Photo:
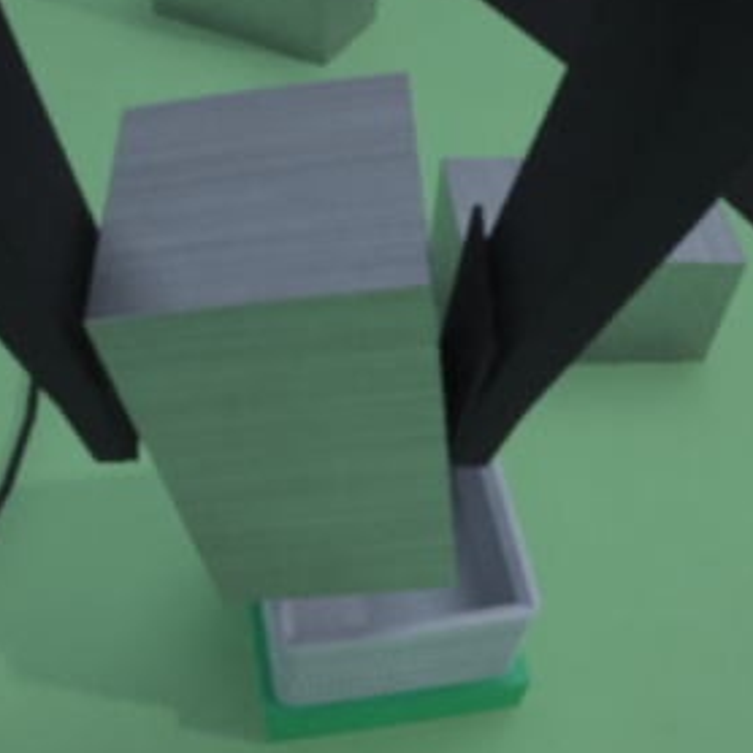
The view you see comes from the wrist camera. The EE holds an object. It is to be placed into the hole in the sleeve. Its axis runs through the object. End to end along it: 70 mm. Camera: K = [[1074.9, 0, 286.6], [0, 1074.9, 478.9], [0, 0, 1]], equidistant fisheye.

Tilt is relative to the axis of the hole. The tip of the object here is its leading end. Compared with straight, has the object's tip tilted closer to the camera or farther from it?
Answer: Farther from the camera.
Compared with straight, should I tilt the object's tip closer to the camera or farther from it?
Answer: Closer to the camera.
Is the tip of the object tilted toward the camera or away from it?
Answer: away
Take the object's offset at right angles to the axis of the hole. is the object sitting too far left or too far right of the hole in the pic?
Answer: too far left
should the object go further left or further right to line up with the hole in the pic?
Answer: further right
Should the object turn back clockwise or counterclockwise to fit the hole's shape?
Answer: counterclockwise
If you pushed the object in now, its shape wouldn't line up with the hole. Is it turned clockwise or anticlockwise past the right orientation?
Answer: It's turned clockwise past it.
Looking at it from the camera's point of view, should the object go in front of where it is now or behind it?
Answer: behind
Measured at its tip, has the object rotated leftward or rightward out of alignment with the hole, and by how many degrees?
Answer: Rightward, 10°
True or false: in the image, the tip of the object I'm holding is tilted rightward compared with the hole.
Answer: True
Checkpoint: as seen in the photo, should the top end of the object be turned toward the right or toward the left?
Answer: right
